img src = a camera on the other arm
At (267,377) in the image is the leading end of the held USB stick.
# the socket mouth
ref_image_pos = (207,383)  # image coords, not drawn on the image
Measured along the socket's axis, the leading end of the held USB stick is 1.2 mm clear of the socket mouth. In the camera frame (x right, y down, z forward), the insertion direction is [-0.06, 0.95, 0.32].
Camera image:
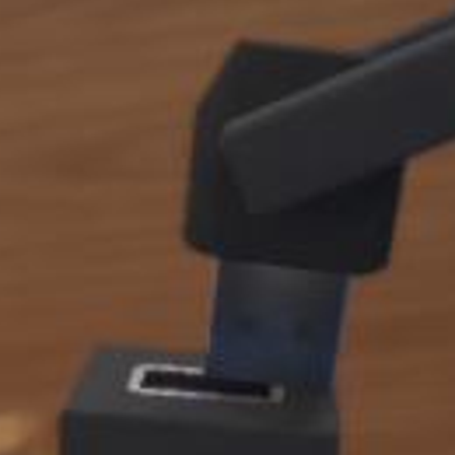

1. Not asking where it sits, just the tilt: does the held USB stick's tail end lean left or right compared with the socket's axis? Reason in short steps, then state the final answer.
Leading end at (267,377)
30 mm back along its center line: (312,50)
If it were straight, that would be at (293,48)
The difference has a component of 18.9 px right
At about 11.87 px/mm, that's 18.9 / 11.87 = 1.6 mm
Its tail end leans asin(1.6 / 30) = 3° that way, so its leading end points left
Answer: Right
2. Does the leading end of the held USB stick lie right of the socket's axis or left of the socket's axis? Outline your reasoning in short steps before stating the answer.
Leading end at (267,377), socket at (207,383)
Gap along the axis ≈ 1.2 mm
Pushed straight in, it lands at (266,388)
Its miss has a component of 59.8 px right
Scale that way ≈ 10.67 px/mm
Offset = 59.8 / 10.67 = 5.6 mm
Answer: Right
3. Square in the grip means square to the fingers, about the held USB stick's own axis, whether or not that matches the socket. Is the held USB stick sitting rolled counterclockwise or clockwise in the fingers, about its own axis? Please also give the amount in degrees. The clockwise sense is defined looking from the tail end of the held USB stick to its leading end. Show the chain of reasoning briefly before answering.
Across its leading end, its midline runs from (203,368) to (331,385)
Square in the fingers, that would run from (203,368) to (331,385)
So it's rolled about 0°
Answer: 0°
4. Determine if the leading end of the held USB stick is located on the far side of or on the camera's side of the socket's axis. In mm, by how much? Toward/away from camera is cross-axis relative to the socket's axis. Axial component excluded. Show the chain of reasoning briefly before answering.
Leading end at (267,377), socket at (207,383)
Gap along the axis ≈ 1.2 mm
Pushed straight in, it lands at (266,388)
Its miss has a component of 0.4 px towards the camera
Scale that way ≈ 4.21 px/mm
Offset = 0.4 / 4.21 = 0.1 mm
Answer: 0.1 mm to the camera's side
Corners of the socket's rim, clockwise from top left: (145,369), (272,379), (271,399), (138,388)
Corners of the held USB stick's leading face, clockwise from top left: (205,359), (330,376), (332,395), (201,377)
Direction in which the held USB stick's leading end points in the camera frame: [-0.11, 0.94, 0.32]
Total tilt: 3°
